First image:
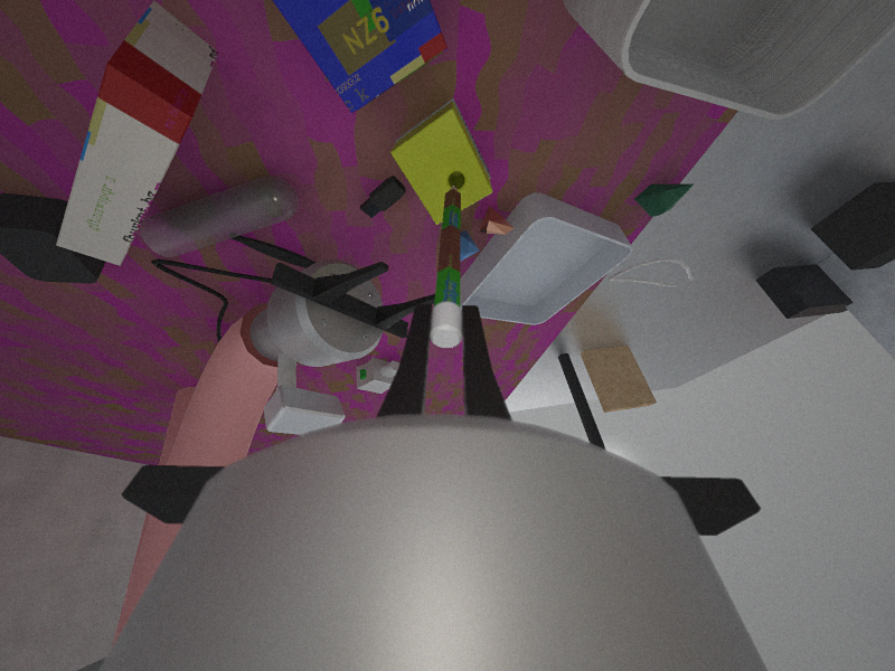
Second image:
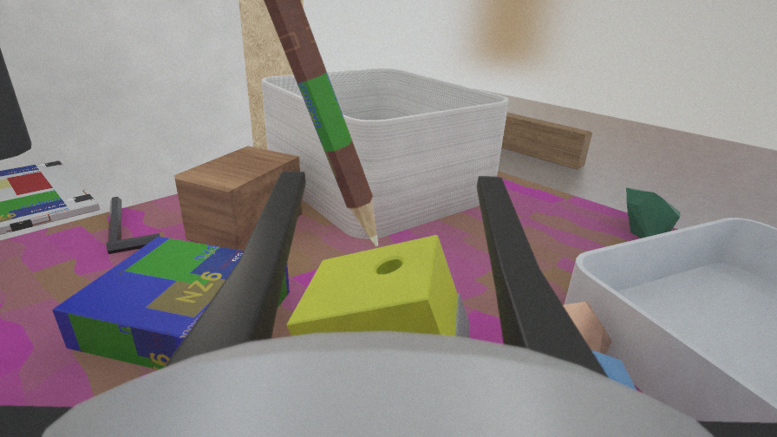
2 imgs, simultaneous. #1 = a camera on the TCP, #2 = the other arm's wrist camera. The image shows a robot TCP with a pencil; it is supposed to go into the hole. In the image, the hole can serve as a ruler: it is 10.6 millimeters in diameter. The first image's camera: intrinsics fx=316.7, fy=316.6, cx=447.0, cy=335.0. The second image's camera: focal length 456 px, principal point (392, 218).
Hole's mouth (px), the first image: (456, 181)
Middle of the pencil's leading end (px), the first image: (453, 186)
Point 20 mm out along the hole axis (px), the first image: (456, 191)
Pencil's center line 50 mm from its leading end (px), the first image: (451, 222)
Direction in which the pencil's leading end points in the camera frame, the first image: [0.03, -0.70, 0.71]
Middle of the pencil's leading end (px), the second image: (376, 245)
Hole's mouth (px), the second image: (388, 265)
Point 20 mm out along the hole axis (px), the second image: (370, 219)
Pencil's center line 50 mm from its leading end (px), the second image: (327, 117)
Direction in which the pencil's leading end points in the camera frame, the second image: [0.31, 0.86, 0.40]
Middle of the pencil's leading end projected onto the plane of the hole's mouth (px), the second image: (385, 267)
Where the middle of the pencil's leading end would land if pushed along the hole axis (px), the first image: (453, 181)
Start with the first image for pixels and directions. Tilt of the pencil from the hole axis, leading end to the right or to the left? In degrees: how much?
Right, 1 deg
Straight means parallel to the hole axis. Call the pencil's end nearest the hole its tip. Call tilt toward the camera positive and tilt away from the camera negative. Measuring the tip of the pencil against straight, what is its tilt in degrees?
+2°
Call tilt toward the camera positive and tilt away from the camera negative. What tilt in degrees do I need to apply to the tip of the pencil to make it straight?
-2°
